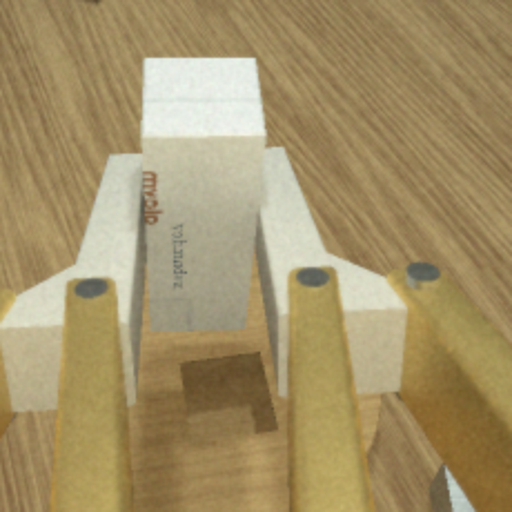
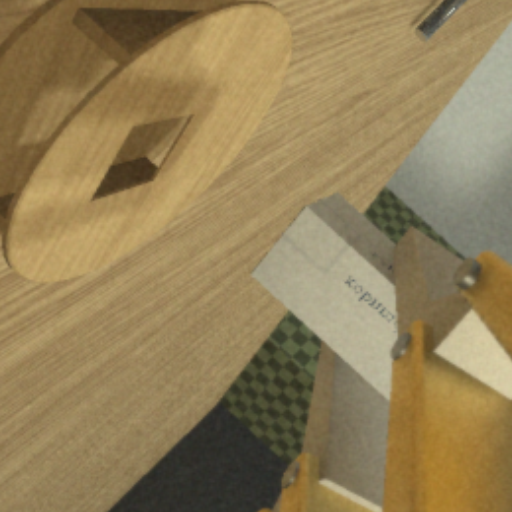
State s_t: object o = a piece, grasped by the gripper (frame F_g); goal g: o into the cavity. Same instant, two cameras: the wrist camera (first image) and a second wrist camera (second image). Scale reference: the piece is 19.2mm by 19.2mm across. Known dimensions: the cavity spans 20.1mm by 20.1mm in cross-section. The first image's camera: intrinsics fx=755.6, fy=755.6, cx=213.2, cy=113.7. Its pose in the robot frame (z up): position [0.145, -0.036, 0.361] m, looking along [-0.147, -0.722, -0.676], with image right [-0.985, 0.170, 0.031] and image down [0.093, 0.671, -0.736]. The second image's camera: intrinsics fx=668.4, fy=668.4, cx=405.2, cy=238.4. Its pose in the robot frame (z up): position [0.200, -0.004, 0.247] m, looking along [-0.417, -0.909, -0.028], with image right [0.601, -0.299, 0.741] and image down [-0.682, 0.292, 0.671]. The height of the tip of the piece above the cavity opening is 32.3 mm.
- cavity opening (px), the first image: (227, 393)
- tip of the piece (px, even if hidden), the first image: (196, 292)
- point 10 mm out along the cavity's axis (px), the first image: (229, 372)
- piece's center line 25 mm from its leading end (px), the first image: (198, 215)
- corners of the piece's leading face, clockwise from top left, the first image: (153, 257), (236, 256), (242, 329), (152, 331)
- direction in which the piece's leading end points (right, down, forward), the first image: [-0.03, 0.74, 0.68]
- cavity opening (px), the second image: (147, 158)
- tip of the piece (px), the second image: (294, 230)
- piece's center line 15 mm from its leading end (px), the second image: (347, 277)
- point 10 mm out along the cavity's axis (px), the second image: (182, 190)
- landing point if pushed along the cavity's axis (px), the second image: (183, 129)
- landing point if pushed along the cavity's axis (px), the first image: (194, 369)

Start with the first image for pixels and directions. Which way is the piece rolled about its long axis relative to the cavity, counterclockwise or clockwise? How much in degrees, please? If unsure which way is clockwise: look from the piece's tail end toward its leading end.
7 degrees clockwise

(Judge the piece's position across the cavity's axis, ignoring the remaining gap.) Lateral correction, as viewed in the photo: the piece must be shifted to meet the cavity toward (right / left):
Right

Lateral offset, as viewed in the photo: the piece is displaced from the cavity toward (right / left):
Left

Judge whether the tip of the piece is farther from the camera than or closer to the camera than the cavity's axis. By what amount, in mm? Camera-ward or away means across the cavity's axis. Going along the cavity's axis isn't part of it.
5.7 mm farther

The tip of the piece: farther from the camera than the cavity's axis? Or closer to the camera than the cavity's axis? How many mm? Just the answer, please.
5.7 mm farther
